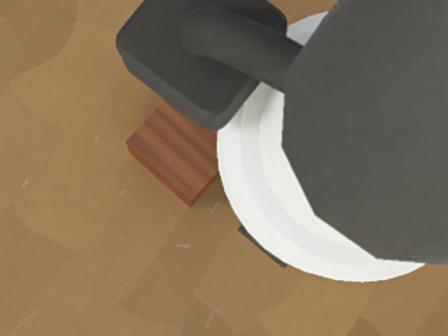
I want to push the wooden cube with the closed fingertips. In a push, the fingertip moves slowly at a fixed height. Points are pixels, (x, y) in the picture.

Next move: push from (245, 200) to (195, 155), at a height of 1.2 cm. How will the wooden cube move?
It slides along with almost no turn.
